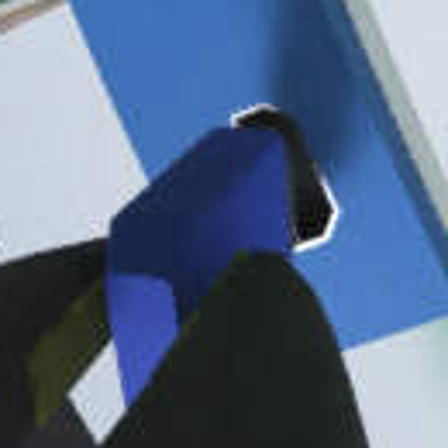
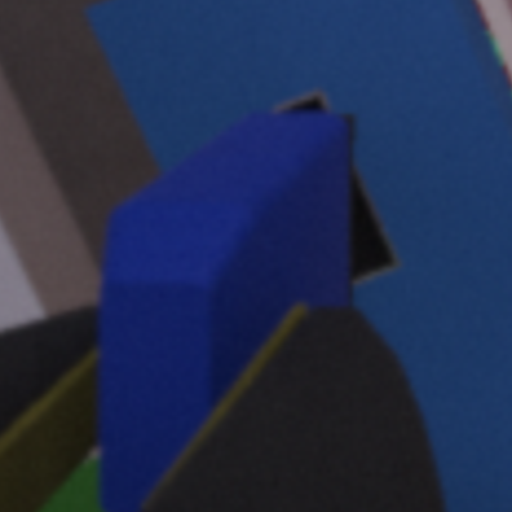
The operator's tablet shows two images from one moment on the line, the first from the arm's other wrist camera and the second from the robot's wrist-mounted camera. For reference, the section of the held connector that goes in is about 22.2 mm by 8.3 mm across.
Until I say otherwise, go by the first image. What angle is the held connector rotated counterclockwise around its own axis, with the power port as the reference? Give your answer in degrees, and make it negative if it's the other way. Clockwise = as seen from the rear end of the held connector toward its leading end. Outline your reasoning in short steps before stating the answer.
Across its leading end, its midline runs from (243, 193) to (295, 197)
Matched to the power port, that would run from (245, 203) to (292, 186)
So it's rolled about 24° clockwise
Final answer: -24

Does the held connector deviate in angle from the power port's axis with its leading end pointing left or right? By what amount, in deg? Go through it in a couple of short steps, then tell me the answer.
Leading end at (269, 195)
30 mm back along its center line: (203, 280)
If it were straight, that would be at (210, 275)
The difference has a component of 7.8 px left
At about 7.67 px/mm, that's 7.8 / 7.67 = 1.0 mm
Its rear end leans asin(1.0 / 30) = 2° that way, so its leading end points right
Final answer: Right, 2 degrees
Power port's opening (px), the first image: (289, 175)
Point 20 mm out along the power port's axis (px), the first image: (256, 220)
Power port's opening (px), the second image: (323, 193)
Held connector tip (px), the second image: (316, 208)
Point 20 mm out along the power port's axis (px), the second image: (269, 252)
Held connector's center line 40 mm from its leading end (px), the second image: (194, 353)
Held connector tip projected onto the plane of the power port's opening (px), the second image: (334, 187)
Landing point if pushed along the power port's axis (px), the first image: (281, 179)
